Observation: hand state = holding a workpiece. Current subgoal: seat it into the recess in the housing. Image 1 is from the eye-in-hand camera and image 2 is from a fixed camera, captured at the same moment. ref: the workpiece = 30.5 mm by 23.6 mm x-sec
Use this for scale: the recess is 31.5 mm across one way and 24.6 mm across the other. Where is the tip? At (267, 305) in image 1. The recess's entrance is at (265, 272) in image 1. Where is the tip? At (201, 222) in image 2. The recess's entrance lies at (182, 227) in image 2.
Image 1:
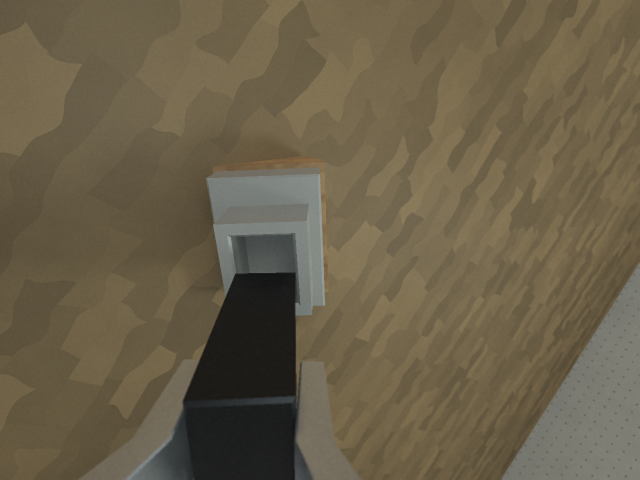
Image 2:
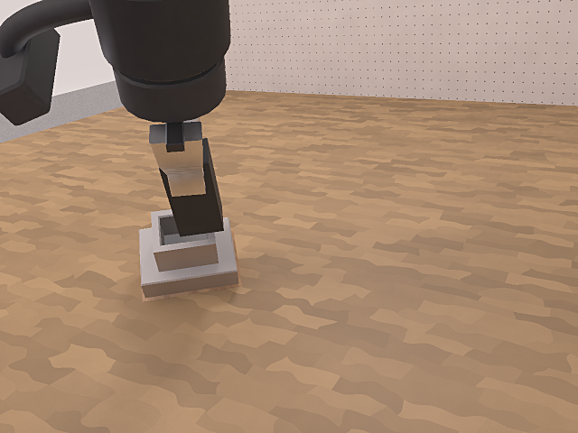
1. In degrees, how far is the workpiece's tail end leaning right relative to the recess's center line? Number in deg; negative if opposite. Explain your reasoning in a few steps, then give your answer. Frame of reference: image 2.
Tip at (201, 222)
20 mm back along its center line: (196, 202)
If it were straight, that would be at (198, 204)
The difference has a component of 1.7 px left
At about 1.49 px/mm, that's 1.7 / 1.49 = 1.1 mm
Its tail end leans asin(1.1 / 20) = 3° that way, so its tip points right
Final answer: -3
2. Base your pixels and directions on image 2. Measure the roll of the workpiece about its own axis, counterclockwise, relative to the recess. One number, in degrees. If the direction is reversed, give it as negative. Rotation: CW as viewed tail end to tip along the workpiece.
-3
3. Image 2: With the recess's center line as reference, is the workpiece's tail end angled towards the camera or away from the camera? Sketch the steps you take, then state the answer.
If it were straight, the workpiece would be seen about 38° from end-on
It's seen about 43° from end-on
Its tail end leans 43 - 38 = 5° away from the camera, so its tip points towards the camera
Final answer: away
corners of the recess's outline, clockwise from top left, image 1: (230, 237), (292, 235), (297, 304), (240, 306)
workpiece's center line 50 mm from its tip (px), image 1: (252, 399)
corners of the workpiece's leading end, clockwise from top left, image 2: (181, 213), (221, 208), (222, 230), (181, 236)
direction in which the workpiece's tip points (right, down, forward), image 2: [0.07, 0.66, 0.74]
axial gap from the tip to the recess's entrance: 3.5 mm
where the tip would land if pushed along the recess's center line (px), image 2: (202, 225)
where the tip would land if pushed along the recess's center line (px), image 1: (268, 301)
